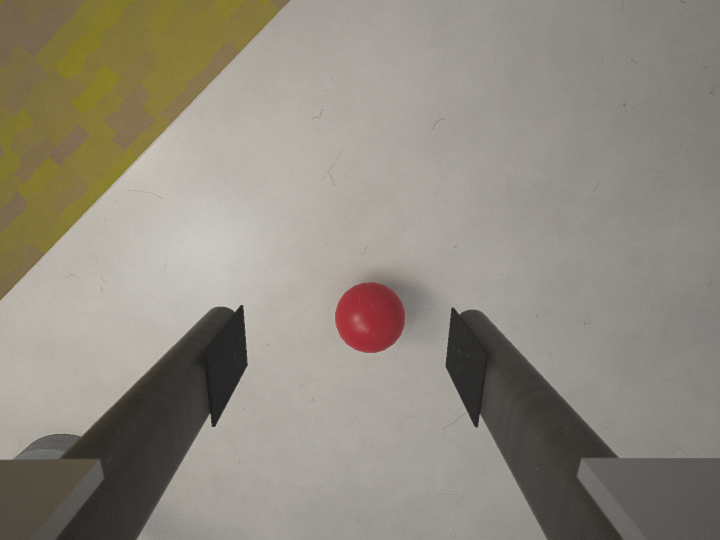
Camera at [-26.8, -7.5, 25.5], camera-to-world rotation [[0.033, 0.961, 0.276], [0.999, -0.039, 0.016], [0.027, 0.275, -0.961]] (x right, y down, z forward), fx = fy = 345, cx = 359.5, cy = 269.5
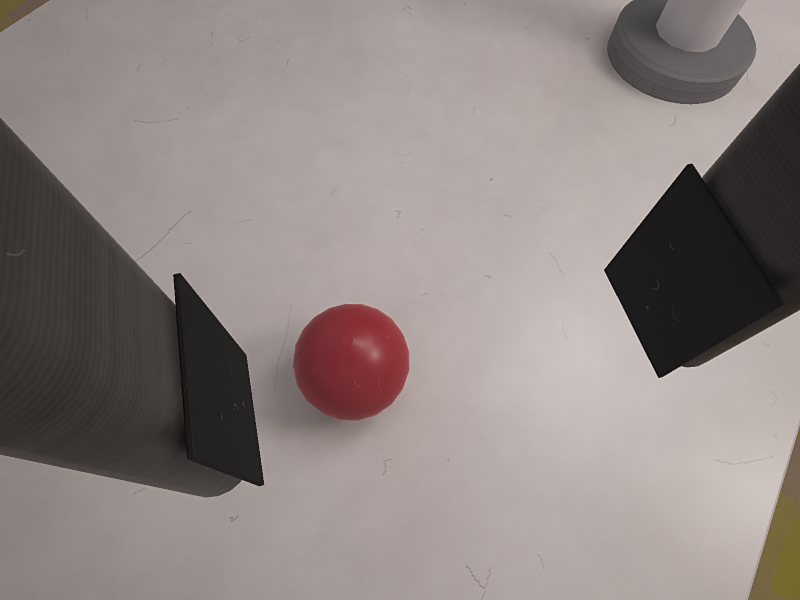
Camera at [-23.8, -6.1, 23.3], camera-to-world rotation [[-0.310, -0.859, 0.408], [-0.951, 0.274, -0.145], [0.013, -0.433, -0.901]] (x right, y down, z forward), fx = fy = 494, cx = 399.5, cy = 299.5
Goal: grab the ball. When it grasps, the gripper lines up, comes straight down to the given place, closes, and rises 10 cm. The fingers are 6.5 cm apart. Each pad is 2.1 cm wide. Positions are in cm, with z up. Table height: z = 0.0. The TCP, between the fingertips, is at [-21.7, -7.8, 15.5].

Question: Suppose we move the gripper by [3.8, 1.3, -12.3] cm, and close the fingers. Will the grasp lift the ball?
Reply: Yes

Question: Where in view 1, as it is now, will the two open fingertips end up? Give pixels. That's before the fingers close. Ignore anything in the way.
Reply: [323, 303] and [416, 304]

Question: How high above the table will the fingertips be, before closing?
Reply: 3.1 cm
